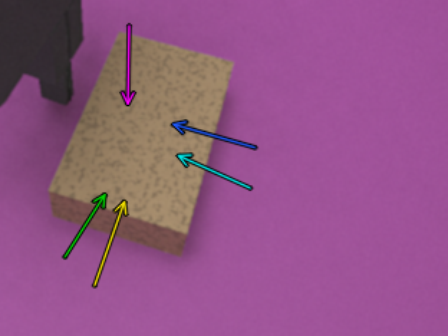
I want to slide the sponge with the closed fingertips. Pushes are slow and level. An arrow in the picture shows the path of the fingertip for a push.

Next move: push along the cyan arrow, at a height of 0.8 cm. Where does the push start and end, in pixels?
From [250, 188] to [178, 155]

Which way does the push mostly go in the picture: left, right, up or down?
left

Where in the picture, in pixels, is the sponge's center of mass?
[147, 135]

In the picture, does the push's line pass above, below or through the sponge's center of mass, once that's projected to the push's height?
Through it

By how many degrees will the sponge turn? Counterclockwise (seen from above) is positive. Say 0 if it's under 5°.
0
